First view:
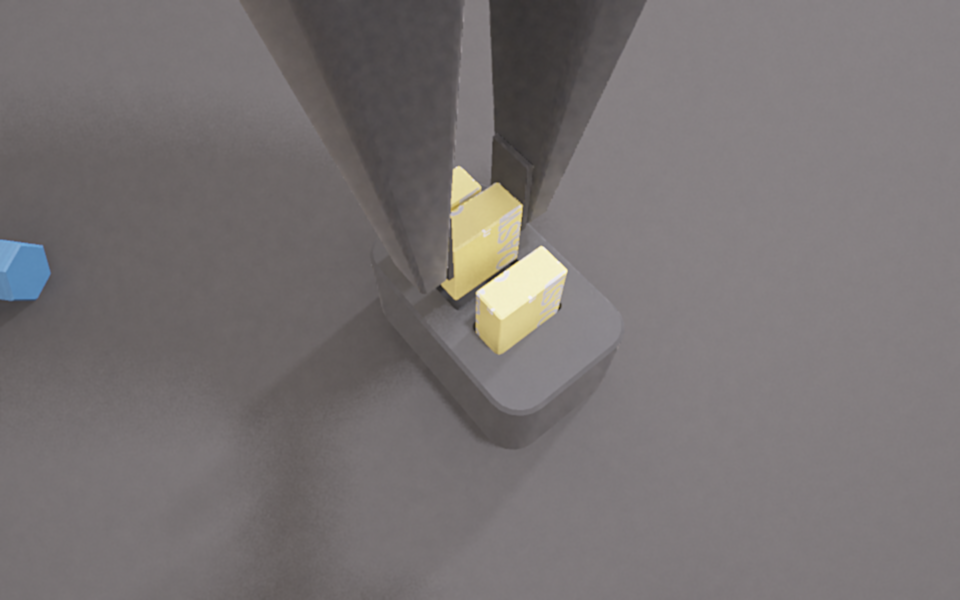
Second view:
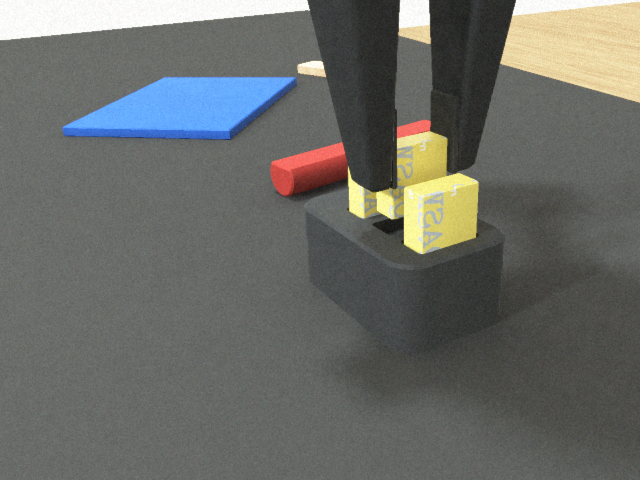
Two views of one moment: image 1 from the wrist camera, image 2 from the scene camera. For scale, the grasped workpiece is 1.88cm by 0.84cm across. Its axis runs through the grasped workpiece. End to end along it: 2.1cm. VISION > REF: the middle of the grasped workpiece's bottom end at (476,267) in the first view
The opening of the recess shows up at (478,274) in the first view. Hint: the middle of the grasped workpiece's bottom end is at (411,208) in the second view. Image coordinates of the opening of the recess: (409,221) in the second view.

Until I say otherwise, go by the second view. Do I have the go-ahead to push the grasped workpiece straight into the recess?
Yes. It's lined up and straight, so push it straight in.
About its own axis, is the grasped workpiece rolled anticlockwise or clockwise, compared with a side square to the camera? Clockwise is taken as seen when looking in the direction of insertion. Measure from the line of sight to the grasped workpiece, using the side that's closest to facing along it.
anticlockwise
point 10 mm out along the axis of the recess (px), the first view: (478,251)
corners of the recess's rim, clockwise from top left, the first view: (431,283), (497,238), (524,265), (457,312)
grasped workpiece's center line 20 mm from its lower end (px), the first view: (476,216)
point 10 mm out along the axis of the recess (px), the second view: (409,189)
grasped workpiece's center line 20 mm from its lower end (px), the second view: (411,142)
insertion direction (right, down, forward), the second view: [0.05, 0.90, 0.42]
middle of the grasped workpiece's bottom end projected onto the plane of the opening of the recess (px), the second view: (411,220)
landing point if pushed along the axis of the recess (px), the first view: (475,275)
